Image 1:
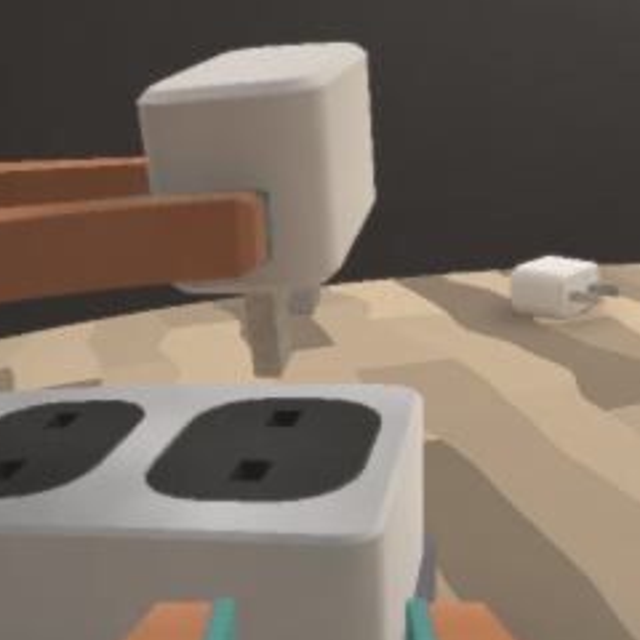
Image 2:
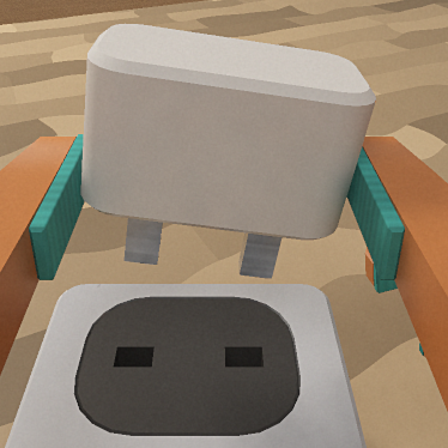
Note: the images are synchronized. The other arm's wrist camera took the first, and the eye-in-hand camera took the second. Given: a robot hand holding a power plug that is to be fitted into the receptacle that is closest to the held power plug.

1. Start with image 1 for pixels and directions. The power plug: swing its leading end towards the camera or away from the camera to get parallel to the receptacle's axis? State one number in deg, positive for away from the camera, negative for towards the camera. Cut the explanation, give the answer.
-8.6
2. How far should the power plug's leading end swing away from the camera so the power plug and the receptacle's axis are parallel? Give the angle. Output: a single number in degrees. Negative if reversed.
-8.6
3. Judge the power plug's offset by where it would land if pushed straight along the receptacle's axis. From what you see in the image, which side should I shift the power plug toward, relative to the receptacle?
The left
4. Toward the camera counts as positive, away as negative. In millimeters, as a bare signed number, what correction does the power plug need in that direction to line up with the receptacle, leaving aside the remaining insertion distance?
-3
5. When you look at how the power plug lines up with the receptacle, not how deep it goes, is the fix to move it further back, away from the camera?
Yes
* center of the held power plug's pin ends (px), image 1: (290, 336)
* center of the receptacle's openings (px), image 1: (268, 442)
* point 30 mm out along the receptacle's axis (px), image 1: (251, 263)
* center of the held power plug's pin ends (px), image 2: (198, 265)
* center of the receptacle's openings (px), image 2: (189, 356)
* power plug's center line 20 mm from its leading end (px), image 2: (213, 176)
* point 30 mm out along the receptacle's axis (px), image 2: (184, 234)
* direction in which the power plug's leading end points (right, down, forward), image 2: [-0.15, 0.87, 0.46]
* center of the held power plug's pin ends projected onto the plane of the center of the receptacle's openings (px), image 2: (199, 335)
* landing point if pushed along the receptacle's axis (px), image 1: (299, 448)
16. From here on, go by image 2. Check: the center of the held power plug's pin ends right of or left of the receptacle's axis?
right
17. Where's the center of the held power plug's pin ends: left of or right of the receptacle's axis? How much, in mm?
2 mm right
